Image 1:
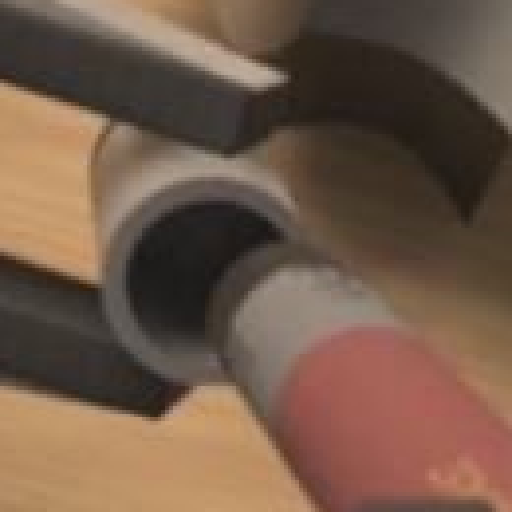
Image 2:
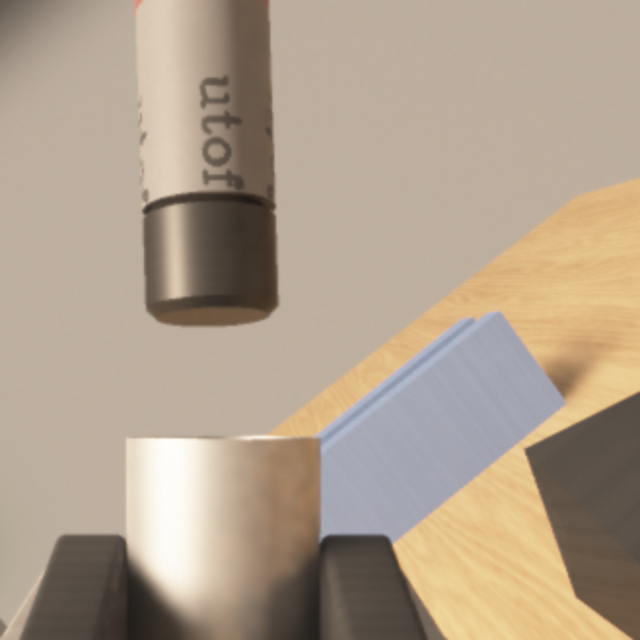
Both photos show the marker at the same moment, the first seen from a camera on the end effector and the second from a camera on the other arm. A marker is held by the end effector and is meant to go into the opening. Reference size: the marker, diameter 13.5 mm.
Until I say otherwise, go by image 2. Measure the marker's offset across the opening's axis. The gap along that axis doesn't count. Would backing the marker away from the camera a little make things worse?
Yes
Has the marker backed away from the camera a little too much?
Yes
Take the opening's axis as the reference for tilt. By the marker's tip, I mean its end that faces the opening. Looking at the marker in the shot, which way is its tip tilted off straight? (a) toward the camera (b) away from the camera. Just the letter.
a
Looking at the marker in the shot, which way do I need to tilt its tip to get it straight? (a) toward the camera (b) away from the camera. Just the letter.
b
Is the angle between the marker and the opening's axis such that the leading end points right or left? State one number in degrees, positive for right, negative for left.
+2
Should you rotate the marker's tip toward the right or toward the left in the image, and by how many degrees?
Toward the left, 2°
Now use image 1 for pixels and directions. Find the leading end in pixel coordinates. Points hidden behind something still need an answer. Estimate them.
(286, 318)
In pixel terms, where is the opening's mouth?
(212, 283)
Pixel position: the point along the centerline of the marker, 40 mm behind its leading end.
(397, 454)
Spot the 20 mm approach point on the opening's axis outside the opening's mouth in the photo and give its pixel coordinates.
(231, 339)
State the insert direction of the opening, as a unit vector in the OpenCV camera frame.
[-0.28, -0.30, 0.91]
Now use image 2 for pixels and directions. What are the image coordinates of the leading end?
(212, 317)
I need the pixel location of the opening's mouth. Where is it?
(223, 437)
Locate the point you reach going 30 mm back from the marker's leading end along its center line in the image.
(202, 19)
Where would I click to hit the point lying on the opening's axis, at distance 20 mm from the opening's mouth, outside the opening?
(223, 228)
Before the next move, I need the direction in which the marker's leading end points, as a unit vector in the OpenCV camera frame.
[0.03, 1.00, 0.02]
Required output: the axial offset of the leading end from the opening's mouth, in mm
12.0 mm
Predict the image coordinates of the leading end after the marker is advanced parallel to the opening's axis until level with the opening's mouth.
(212, 436)
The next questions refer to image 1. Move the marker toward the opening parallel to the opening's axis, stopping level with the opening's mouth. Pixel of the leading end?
(272, 286)
